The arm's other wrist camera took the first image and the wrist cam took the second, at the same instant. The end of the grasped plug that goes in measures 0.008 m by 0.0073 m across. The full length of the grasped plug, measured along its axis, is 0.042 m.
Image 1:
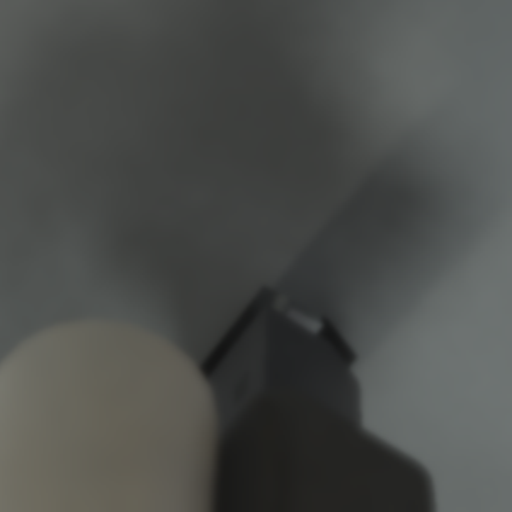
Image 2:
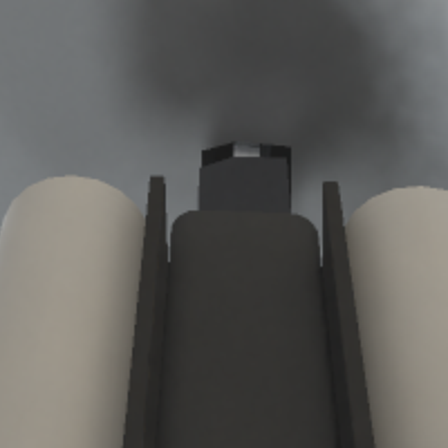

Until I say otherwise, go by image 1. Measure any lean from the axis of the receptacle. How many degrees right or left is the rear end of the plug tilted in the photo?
5° left.

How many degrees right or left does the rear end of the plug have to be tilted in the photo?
5° right.

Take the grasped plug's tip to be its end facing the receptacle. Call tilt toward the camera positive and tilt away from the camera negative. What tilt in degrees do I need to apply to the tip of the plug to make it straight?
+5°

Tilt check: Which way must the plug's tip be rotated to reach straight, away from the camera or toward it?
The tip must be rotated 5° toward the camera.
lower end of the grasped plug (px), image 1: (279,383)
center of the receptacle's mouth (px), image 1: (276,364)
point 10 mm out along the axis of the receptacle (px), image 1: (292,485)
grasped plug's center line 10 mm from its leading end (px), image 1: (277,497)
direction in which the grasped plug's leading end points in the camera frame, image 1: [0.00, -0.29, 0.96]
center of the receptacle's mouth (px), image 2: (246,184)
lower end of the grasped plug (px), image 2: (243,196)
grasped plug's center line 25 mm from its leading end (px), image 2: (247,422)
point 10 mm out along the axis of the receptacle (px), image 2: (231,257)
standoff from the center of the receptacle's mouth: 1.7 mm
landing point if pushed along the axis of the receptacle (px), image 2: (245,184)
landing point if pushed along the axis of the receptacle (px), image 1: (277,365)
